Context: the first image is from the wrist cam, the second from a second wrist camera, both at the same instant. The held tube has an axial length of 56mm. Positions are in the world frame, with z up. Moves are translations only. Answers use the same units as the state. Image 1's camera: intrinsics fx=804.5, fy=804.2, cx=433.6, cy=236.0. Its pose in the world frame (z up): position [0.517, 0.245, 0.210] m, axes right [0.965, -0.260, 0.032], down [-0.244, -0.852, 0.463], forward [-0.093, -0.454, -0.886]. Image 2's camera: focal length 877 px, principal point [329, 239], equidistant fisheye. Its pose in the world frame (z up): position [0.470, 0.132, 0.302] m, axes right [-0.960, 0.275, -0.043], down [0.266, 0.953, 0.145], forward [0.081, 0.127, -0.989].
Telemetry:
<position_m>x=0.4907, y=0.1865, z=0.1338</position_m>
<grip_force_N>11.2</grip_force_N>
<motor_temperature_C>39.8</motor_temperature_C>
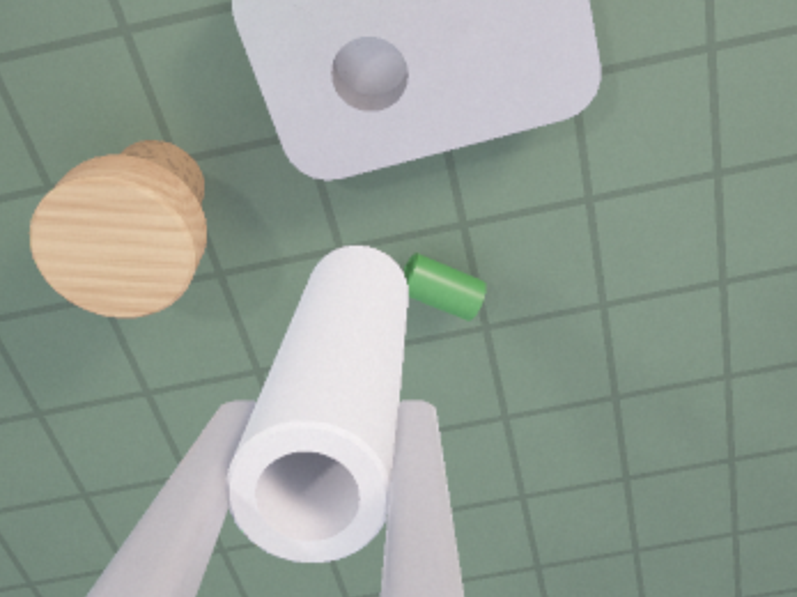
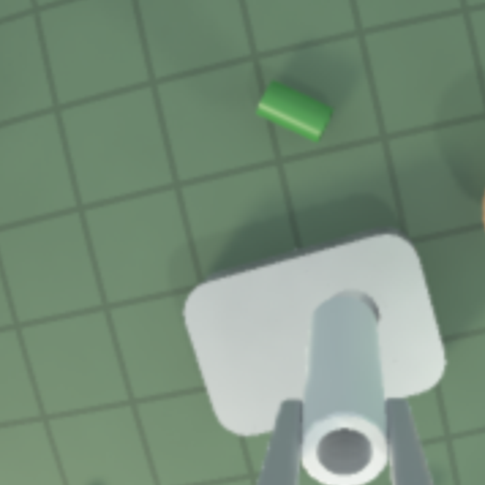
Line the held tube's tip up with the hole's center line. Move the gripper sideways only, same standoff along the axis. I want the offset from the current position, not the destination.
x=0.0035, y=0.0148, z=0.0000
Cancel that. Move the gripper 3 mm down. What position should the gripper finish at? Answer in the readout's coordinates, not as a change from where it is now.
x=0.4907, y=0.1865, z=0.1308
